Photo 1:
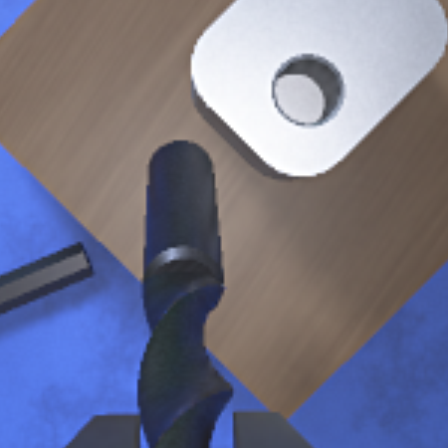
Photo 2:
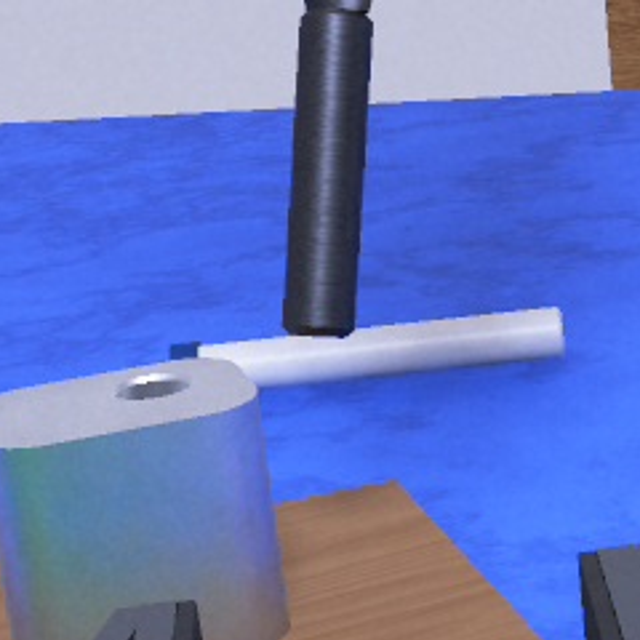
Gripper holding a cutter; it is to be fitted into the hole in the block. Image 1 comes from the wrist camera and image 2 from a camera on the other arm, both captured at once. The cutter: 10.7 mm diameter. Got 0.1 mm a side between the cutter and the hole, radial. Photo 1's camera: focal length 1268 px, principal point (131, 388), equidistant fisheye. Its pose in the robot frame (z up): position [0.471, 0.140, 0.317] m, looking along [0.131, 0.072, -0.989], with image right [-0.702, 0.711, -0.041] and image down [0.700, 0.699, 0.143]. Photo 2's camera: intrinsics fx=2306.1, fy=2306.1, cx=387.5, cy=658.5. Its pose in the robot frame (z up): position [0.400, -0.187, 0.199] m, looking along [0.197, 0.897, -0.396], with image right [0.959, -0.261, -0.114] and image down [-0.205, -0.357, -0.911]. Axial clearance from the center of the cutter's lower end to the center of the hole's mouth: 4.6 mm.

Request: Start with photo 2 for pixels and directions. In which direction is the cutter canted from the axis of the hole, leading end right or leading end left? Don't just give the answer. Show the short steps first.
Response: Leading end at (317, 335)
30 mm back along its center line: (330, 128)
If it were straight, that would be at (291, 130)
The difference has a component of 42.0 px right
At about 6.96 px/mm, that's 42.0 / 6.96 = 6.0 mm
Its tail end leans asin(6.0 / 30) = 12° that way, so its leading end points left
Answer: Left
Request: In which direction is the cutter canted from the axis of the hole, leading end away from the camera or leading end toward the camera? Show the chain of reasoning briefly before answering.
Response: If it were straight, the cutter would be seen about 75° from end-on
It's seen about 93° from end-on
Its tail end leans 93 - 75 = 18° away from the camera, so its leading end points toward the camera
Answer: Toward
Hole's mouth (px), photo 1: (308, 90)
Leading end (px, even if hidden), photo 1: (180, 169)
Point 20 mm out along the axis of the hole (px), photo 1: (321, 78)
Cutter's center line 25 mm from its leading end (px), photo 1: (182, 226)
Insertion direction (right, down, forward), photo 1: [0.04, -0.14, 0.99]
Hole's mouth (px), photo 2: (152, 386)
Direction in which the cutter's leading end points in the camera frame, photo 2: [-0.06, 0.99, 0.09]
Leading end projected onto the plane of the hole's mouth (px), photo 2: (321, 365)
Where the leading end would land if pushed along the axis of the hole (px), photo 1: (180, 170)
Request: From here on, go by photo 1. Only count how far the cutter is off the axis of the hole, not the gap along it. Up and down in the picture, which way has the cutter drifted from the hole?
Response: Down
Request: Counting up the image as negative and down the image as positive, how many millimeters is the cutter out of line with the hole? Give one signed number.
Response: +13.6 mm
